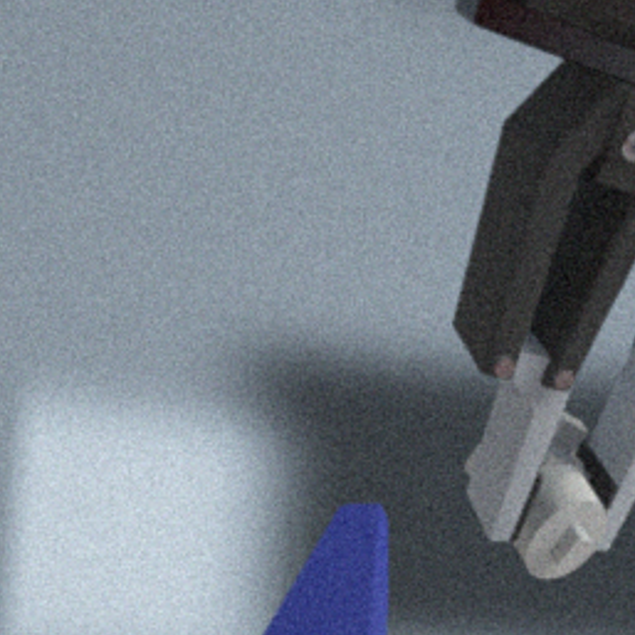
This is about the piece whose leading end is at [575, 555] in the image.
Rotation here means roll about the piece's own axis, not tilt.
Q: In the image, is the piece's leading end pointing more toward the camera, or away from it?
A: Toward
